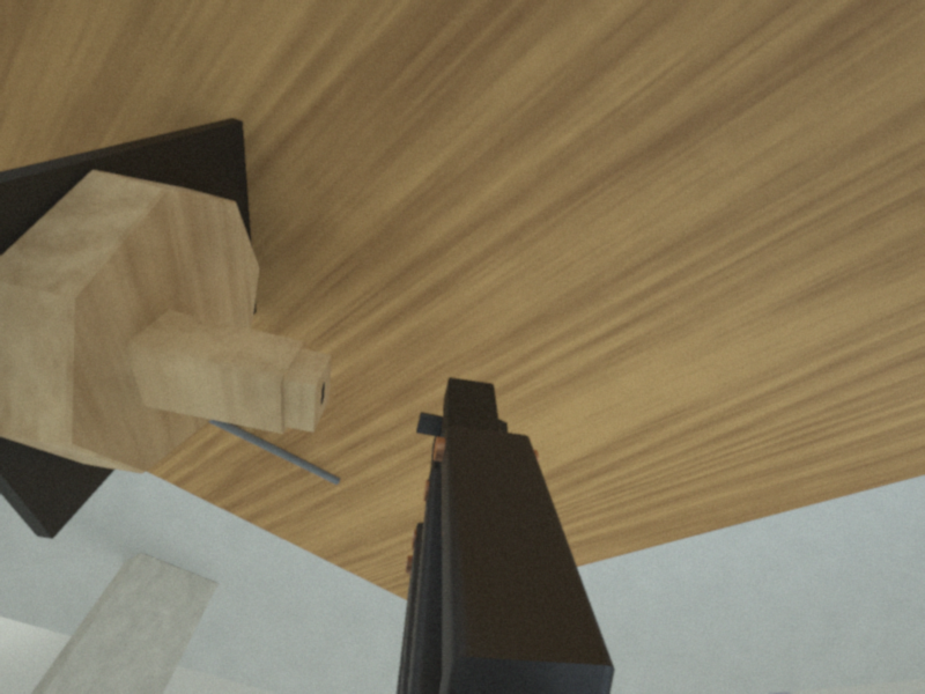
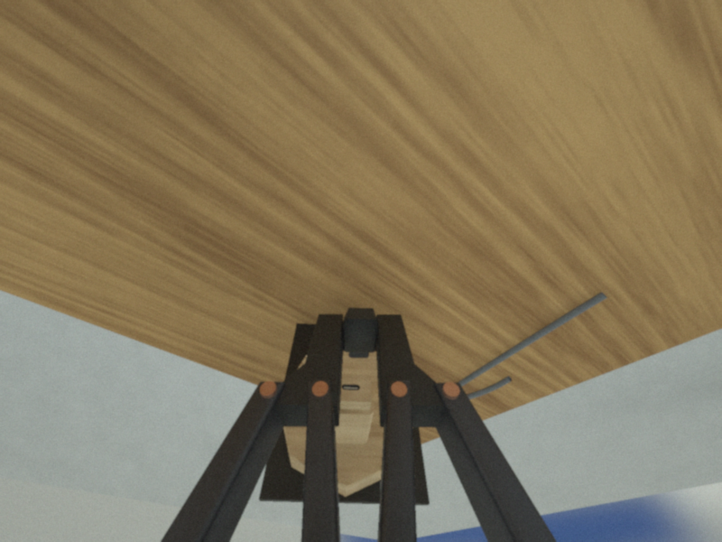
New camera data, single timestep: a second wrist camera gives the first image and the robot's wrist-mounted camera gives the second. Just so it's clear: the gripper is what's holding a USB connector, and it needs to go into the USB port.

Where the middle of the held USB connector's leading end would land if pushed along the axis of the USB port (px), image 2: (354, 390)
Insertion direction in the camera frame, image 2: [-0.07, 0.77, 0.63]
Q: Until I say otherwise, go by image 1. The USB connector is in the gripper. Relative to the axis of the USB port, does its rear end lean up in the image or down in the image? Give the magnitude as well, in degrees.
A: 1.4 degrees up
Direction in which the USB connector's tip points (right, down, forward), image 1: [-0.97, -0.21, -0.09]
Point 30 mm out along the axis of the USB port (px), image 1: (425, 415)
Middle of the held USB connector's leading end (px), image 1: (418, 422)
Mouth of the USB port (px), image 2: (350, 387)
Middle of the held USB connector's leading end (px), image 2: (358, 355)
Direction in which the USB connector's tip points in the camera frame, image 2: [-0.03, 0.77, 0.63]
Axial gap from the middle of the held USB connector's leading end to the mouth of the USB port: 28.4 mm
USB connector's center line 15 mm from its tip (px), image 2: (359, 332)
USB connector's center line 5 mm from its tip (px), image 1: (434, 425)
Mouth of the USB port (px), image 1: (322, 393)
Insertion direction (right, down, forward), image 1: [-0.97, -0.23, -0.11]
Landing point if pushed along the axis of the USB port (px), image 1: (320, 401)
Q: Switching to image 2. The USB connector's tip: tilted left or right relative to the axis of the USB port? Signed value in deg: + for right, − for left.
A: 2.1
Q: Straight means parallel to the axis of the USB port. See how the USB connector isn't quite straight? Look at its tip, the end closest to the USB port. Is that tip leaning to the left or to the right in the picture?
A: Right
